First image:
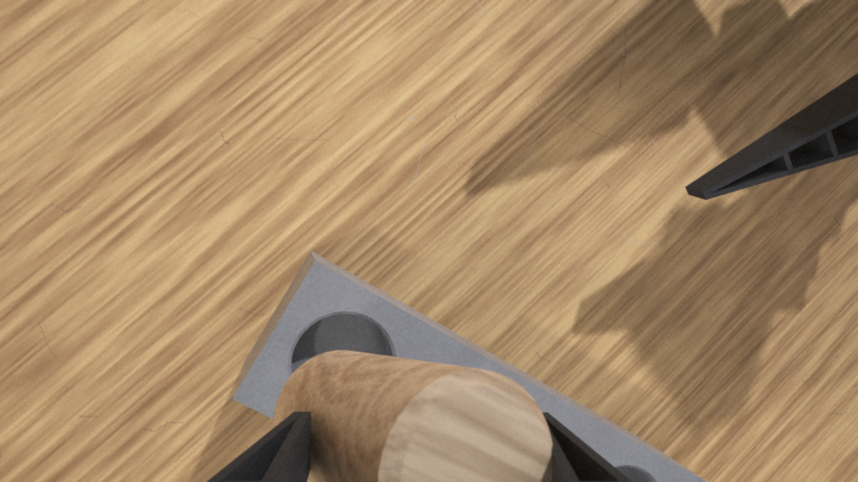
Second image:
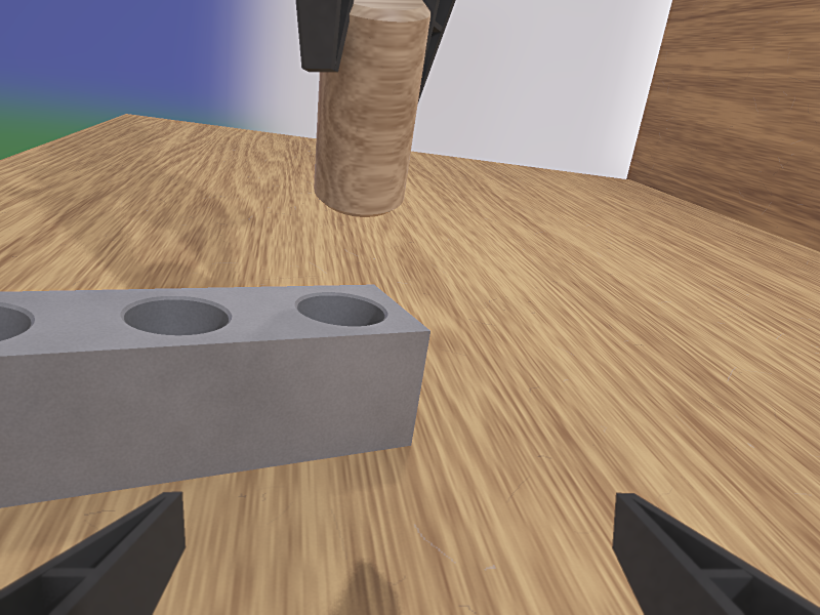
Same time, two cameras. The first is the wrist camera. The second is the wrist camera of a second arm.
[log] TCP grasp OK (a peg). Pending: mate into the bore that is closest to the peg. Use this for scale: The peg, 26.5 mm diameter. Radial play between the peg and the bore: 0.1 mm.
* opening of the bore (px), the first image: (343,364)
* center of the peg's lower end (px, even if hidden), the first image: (335,414)
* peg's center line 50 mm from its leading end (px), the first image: (460,468)
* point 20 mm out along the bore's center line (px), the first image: (350,386)
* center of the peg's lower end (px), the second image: (358,197)
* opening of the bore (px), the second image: (341,308)
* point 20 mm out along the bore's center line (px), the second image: (349,245)
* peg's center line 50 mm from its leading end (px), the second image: (376,19)
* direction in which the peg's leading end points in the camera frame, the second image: [-0.13, 0.78, 0.61]
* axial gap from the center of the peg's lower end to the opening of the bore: 33.5 mm
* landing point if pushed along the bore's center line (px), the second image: (345,303)
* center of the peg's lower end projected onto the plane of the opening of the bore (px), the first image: (326,371)
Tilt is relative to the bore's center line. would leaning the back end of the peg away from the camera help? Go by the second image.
yes
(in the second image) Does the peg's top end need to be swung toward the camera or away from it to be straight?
The top end needs to be swung away from the camera.
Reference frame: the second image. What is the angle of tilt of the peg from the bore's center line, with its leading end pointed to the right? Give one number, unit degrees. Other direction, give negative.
1
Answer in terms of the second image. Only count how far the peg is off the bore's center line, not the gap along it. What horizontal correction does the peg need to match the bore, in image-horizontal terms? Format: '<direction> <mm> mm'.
left 1.1 mm
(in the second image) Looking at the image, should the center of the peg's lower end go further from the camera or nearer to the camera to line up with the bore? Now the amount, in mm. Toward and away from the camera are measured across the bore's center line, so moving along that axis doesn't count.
nearer, 4.5 mm
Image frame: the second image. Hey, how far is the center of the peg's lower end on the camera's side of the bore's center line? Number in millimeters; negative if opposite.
-4.5
